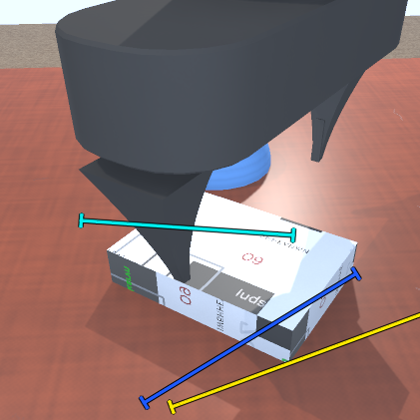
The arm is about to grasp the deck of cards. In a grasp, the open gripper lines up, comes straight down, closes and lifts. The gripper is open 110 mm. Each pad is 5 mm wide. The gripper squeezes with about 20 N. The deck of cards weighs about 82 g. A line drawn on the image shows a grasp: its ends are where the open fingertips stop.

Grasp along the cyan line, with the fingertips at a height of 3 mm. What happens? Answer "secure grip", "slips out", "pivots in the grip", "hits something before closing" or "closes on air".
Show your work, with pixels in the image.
Open fingertips: [81, 220] and [293, 235]
Way in: clear.
The fingers overlap it by 15 mm from their tips.
They meet a corner or a slope.
That's too steep for friction to hold.
Answer: slips out
